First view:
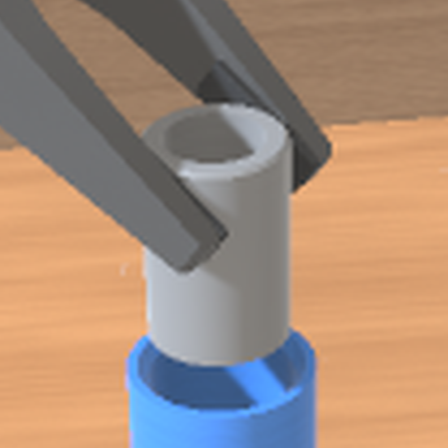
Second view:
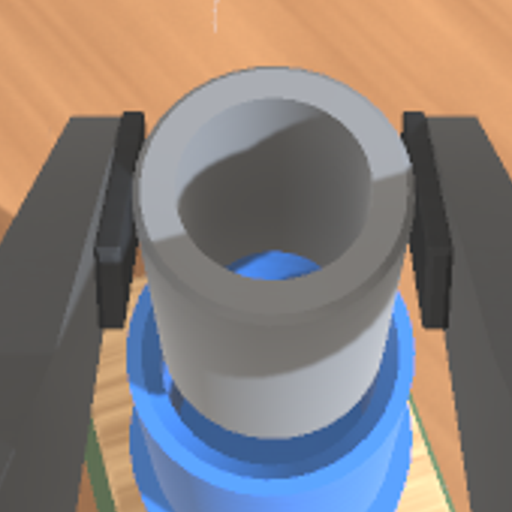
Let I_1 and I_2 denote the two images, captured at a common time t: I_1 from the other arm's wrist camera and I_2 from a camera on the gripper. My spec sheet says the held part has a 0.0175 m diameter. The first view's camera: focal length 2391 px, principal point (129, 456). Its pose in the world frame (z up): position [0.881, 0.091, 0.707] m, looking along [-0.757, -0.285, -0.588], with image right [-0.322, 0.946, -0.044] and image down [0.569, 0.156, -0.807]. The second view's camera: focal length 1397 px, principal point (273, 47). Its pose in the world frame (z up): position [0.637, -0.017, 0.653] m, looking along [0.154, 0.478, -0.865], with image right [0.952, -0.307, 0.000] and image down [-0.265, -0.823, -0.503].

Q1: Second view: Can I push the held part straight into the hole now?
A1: Yes. It's lined up and straight, so slide it straight in.
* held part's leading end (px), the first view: (219, 326)
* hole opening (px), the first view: (221, 363)
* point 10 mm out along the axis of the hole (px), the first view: (219, 294)
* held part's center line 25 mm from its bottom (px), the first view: (214, 144)
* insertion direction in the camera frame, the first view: [0.04, 0.81, 0.59]
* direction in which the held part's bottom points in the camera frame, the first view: [0.05, 0.81, 0.59]
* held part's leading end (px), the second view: (273, 325)
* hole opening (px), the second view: (270, 348)
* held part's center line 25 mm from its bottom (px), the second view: (273, 192)
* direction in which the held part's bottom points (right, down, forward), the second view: [0.00, 0.50, 0.86]
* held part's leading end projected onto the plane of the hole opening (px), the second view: (273, 348)
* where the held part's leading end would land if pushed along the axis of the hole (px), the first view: (220, 363)
